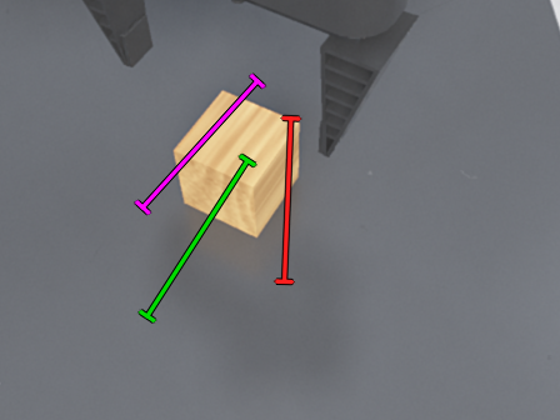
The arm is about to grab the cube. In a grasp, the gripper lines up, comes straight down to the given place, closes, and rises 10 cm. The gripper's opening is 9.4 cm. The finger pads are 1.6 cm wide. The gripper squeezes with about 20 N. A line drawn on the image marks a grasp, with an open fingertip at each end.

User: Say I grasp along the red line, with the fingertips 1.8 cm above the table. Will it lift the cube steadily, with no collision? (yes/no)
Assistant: no
